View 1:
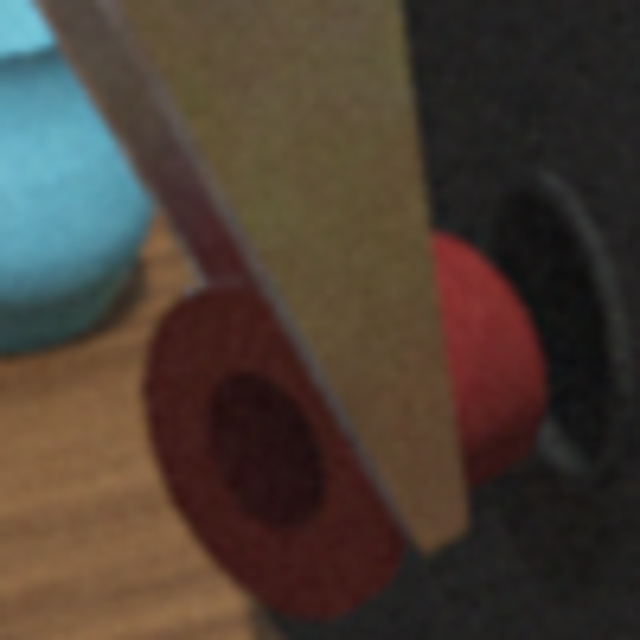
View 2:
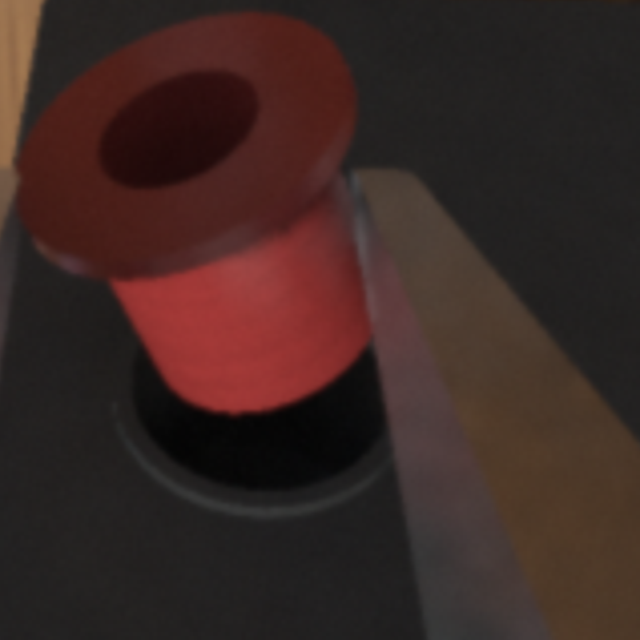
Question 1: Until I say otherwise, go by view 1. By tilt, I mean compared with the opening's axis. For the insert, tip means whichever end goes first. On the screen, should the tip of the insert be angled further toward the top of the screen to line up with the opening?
No

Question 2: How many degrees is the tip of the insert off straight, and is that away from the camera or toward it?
18°, away from the camera

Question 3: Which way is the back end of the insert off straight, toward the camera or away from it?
Toward the camera, by 18°.

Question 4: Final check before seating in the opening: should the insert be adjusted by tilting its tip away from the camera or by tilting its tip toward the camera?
It should be adjusted by tilting its tip 18° toward the camera.
